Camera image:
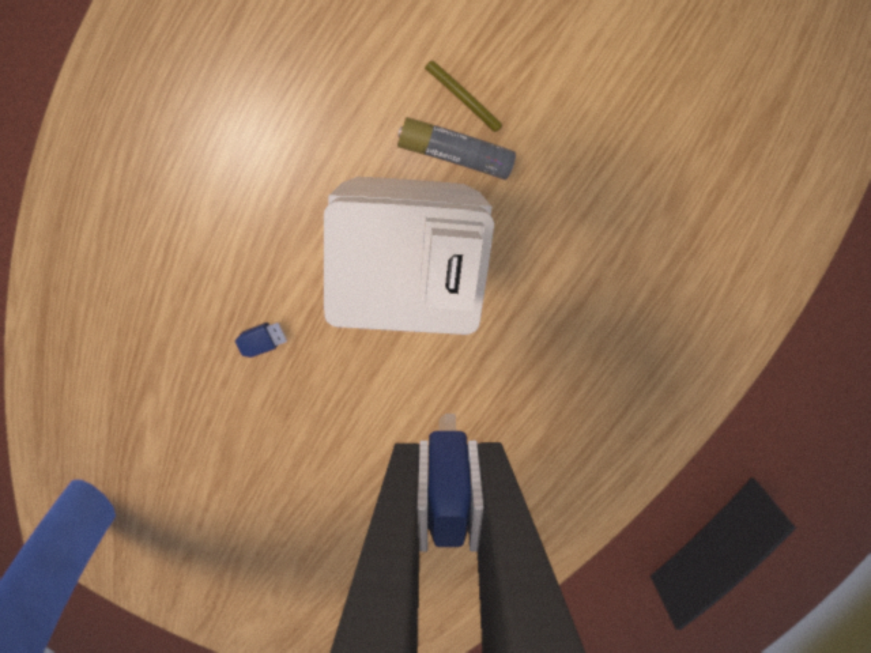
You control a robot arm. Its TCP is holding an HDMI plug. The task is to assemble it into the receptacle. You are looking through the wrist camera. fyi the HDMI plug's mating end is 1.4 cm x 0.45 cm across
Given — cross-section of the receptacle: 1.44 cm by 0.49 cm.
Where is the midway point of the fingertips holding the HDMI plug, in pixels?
(447, 464)
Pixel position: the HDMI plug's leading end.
(446, 431)
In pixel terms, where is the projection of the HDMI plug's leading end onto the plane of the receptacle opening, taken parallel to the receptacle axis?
(438, 351)
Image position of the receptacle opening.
(453, 274)
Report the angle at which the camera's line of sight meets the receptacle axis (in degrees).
21
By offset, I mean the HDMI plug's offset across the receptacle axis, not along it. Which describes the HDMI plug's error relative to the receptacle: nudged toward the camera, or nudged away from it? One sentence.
It's nudged away from the camera.
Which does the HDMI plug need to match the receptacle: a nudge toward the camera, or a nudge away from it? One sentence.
It needs a nudge toward the camera.
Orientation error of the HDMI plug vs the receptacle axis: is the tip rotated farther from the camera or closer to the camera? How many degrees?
0 deg
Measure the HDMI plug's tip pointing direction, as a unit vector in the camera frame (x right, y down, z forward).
[0.00, -0.47, 0.88]
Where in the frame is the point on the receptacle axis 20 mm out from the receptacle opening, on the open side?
(459, 298)
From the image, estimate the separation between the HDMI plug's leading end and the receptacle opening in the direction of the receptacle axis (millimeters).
45
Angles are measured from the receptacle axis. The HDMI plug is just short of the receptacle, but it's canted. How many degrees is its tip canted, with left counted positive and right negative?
-3°
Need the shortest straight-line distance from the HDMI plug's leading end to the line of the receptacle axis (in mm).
30
